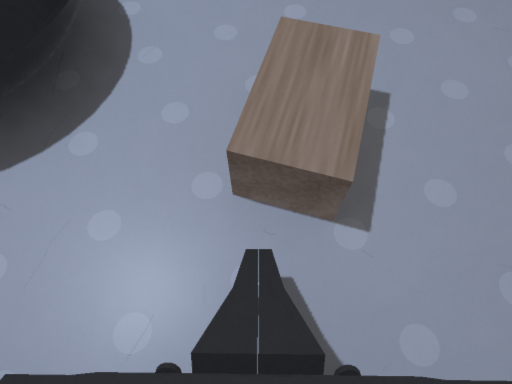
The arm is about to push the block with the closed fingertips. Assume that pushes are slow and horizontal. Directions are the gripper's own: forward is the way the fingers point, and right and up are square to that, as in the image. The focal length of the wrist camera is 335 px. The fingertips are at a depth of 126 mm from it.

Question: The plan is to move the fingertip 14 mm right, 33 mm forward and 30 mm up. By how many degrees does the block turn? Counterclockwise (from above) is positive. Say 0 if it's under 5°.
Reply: 0
